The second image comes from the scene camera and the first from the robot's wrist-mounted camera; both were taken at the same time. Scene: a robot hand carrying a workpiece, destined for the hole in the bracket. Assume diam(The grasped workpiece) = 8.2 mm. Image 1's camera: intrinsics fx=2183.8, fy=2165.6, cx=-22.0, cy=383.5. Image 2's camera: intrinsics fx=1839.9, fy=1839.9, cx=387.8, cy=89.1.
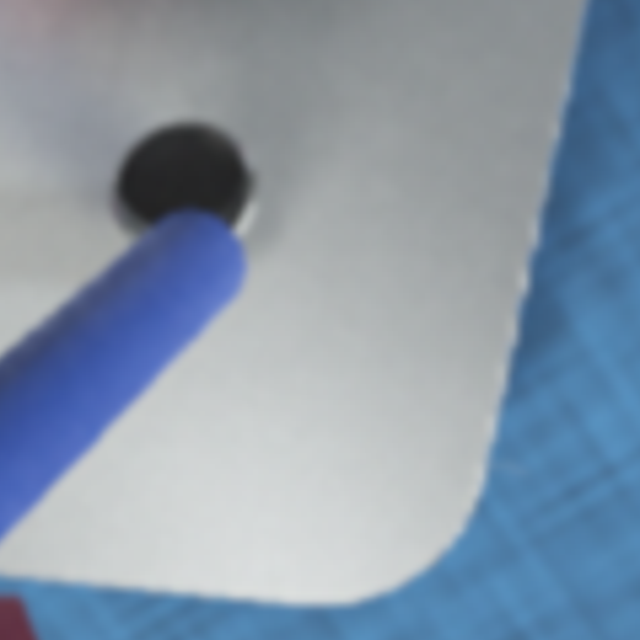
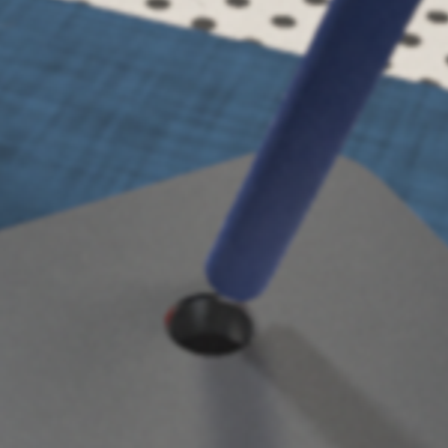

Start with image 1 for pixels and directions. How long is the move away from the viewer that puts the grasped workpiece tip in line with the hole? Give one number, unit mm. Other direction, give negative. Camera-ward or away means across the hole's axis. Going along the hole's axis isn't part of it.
-3.6

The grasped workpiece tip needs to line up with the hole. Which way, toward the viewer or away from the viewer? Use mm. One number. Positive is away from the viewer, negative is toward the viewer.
-3.6

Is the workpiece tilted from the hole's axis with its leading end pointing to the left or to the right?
right

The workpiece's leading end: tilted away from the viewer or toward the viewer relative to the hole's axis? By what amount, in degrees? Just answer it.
away, 9 deg

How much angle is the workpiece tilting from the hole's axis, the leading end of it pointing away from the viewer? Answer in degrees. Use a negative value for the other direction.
9
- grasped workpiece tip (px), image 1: (193, 263)
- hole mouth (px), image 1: (184, 191)
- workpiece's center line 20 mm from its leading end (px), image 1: (108, 343)
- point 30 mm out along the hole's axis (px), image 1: (224, 331)
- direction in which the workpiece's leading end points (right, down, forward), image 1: [0.37, -0.32, 0.87]
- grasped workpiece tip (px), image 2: (237, 271)
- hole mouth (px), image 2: (211, 324)
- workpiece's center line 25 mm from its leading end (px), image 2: (293, 161)
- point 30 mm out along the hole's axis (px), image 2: (226, 124)
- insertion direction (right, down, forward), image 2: [-0.11, 0.82, 0.56]
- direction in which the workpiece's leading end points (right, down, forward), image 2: [-0.31, 0.56, 0.77]
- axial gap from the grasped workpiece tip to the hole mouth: 6.4 mm
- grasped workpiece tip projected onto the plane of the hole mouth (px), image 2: (234, 311)
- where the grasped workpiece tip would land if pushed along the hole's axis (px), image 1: (186, 236)
